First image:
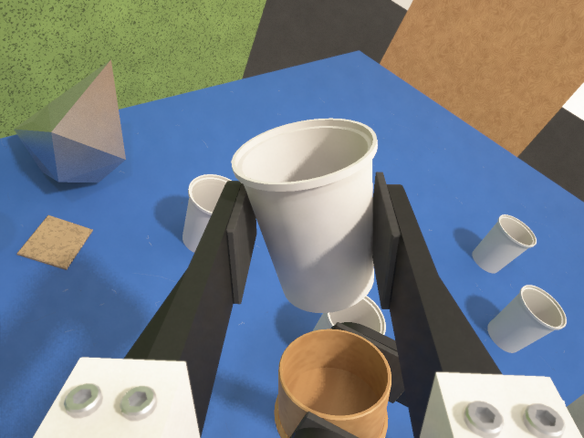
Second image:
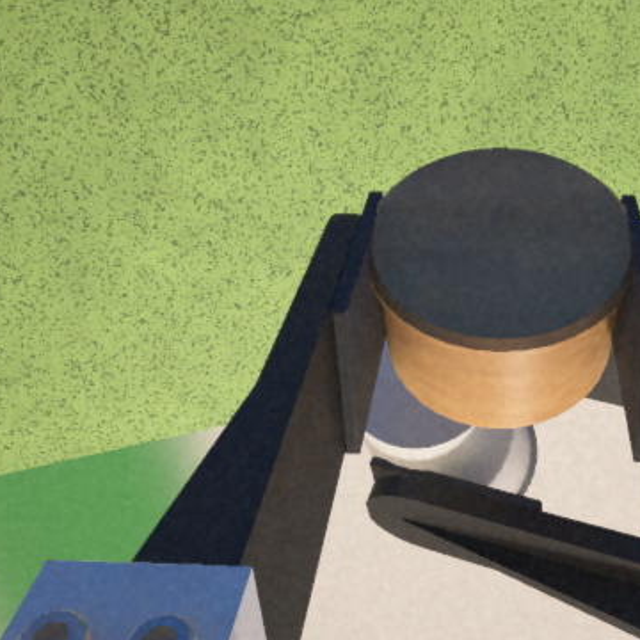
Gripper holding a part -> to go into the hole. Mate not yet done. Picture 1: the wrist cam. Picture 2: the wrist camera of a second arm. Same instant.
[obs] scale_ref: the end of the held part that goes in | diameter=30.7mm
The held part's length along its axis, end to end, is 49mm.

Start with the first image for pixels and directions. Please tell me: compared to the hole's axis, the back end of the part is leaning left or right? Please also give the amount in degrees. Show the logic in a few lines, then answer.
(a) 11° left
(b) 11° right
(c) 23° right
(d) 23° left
Tip at (327, 279)
30 mm back along its center line: (313, 203)
If it were straight, that would be at (333, 200)
The difference has a component of 19.2 px left
At about 3.35 px/mm, that's 19.2 / 3.35 = 5.7 mm
Its back end leans asin(5.7 / 30) = 11° that way, so its tip points right
Answer: a
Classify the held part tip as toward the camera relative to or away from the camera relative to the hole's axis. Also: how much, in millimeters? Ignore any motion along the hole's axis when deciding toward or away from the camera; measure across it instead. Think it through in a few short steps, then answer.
The first image: tip at (327, 279), hole at (334, 368)
The second image: tip at (420, 373), hole at (498, 332)
Let g be the gap along the axis, d the offset away from the first image's camera, and s the offset to the right in the first image
s ≈ -4.7 mm
In the first image it looks 27.9 mm out along the axis: 0.66 g + 0.75 d + 0.02 s = 27.9
In the second image it looks -15.1 mm across the axis (right is positive): -0.98 d - 0.18 s = -15.1
Solving: g = 23.9 mm, d = 16.3 mm
Answer: 16.3 mm away
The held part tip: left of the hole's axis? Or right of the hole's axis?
left
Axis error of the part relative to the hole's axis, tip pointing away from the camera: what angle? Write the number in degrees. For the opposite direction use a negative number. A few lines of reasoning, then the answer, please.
Tip at (327, 279)
30 mm back along its center line: (313, 203)
If it were straight, that would be at (333, 200)
The difference has a component of 3.5 px toward the camera
At about 1.58 px/mm, that's 3.5 / 1.58 = 2.2 mm
Its back end leans asin(2.2 / 30) = 4° that way, so its tip points away from the camera
Answer: 4
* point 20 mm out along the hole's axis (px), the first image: (338, 323)
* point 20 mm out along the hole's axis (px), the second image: (497, 397)
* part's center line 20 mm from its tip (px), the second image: (436, 410)
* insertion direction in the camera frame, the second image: [-0.02, -0.64, -0.77]
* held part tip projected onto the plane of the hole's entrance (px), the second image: (411, 295)
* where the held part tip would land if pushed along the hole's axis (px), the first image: (323, 331)
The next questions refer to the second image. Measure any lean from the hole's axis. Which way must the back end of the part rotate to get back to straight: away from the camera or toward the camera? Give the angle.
Toward the camera, 10°
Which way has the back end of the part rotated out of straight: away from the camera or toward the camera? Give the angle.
Away from the camera, 10°
